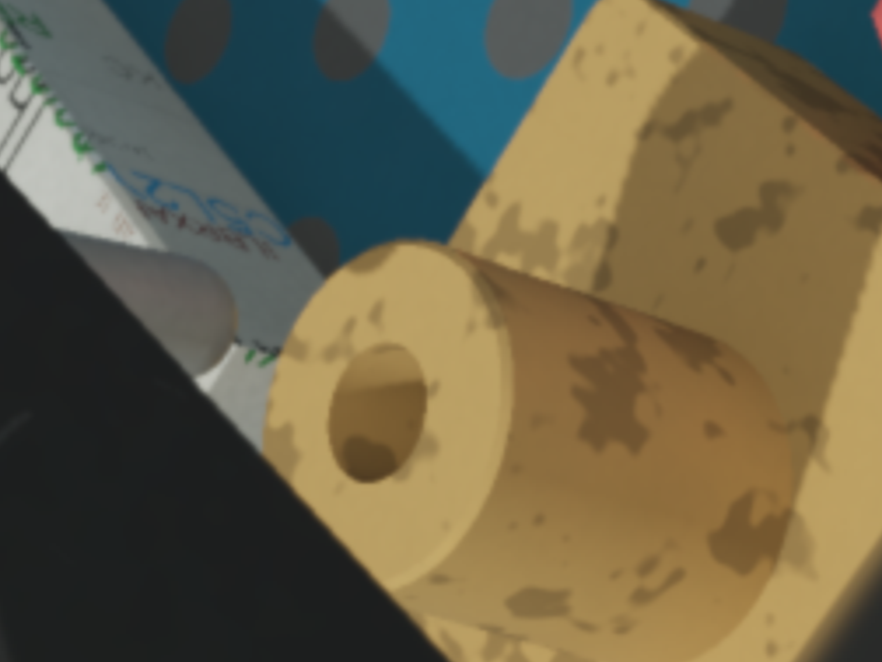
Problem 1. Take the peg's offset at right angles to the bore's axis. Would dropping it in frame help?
Yes
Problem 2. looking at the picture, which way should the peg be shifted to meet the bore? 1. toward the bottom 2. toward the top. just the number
1
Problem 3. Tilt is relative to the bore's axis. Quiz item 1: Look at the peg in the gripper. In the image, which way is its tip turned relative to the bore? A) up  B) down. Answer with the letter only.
A
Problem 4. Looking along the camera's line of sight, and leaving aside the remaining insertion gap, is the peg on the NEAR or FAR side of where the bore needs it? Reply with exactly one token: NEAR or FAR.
FAR
